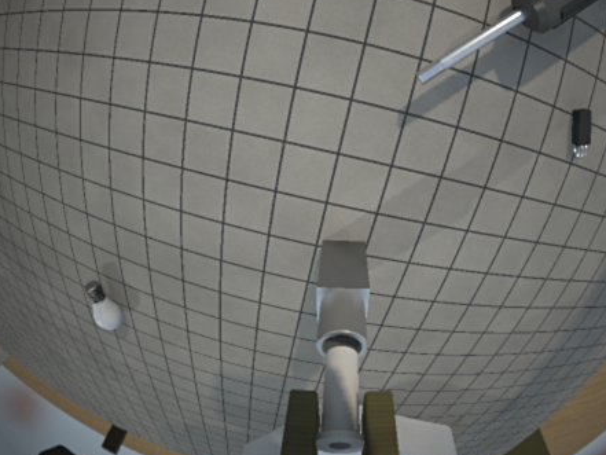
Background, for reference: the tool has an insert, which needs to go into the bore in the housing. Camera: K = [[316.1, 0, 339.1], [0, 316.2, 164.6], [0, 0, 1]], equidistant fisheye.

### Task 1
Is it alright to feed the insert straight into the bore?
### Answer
Yes. It's lined up and straight, so slide it straight in.

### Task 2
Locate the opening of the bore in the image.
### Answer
[341, 347]

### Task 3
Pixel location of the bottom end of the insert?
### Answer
[341, 355]

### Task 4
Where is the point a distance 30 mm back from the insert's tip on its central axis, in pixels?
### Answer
[340, 435]

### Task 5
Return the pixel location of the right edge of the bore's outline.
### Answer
[362, 347]

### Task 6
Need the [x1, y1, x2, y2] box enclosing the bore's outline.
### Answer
[321, 335, 362, 359]

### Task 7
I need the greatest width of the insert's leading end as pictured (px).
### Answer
32 px

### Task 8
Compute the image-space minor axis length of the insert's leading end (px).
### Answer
18 px

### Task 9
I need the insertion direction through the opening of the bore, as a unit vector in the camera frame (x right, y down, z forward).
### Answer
[0.02, -0.31, 0.95]

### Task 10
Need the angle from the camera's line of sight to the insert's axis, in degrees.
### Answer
53°

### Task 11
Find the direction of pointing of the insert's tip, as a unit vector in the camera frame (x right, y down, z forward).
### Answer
[0.02, -0.31, 0.95]

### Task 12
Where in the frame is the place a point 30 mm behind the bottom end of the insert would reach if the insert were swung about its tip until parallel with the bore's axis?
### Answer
[340, 435]

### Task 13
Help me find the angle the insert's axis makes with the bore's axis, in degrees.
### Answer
0°
